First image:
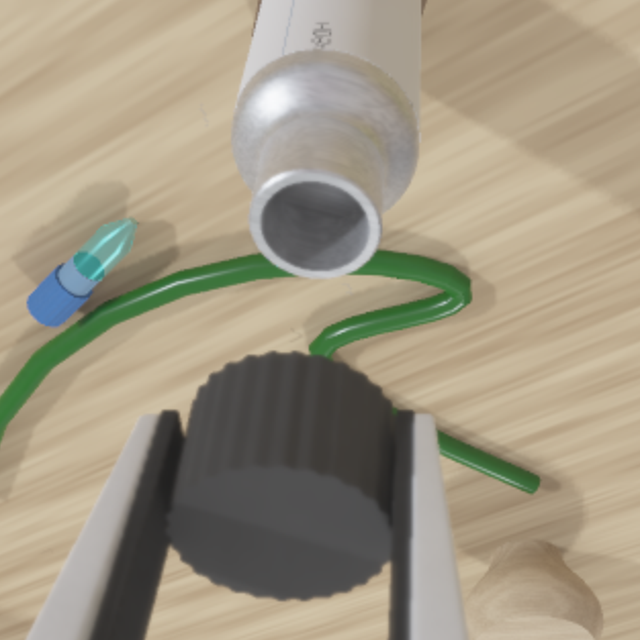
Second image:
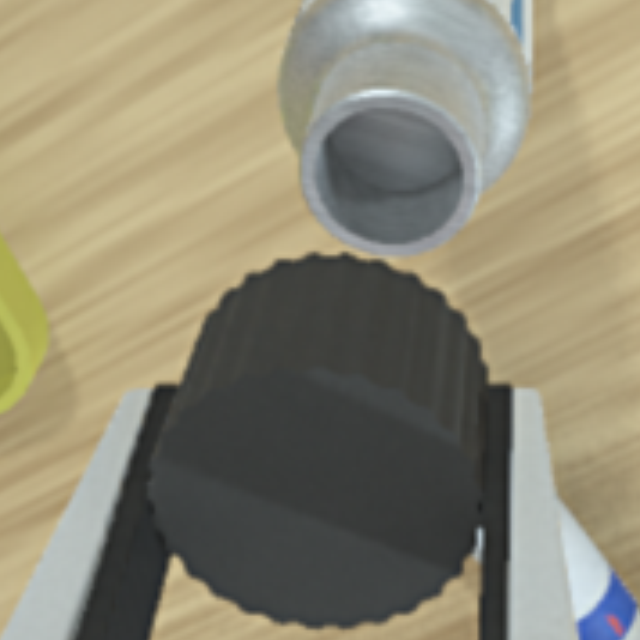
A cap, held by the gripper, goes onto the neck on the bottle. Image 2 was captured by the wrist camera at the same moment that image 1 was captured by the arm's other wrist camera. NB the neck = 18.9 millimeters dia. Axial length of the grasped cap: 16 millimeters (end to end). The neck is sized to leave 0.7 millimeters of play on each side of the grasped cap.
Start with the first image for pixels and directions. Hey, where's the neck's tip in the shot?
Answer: (315, 228)

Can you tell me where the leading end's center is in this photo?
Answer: (295, 426)

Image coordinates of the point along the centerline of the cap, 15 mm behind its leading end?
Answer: (282, 530)

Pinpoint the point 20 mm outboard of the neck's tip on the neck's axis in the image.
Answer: (303, 321)

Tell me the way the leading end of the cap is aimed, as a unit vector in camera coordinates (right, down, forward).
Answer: [0.00, -0.74, 0.67]

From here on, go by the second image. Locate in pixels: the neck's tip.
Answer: (389, 178)

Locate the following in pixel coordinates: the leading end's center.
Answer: (341, 382)

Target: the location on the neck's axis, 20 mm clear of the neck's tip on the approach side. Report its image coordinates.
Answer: (371, 272)

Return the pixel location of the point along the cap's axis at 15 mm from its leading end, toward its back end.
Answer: (318, 497)

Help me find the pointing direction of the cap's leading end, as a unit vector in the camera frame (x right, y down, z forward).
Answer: [0.00, -0.57, 0.82]

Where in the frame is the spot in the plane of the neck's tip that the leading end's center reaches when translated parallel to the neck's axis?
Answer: (383, 178)

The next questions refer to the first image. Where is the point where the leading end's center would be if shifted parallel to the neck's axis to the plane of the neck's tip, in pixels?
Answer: (319, 227)

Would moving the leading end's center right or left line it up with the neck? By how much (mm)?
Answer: Left, 1 mm

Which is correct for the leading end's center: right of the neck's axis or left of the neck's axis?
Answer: Right

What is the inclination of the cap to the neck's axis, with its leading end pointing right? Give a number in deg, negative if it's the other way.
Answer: 0
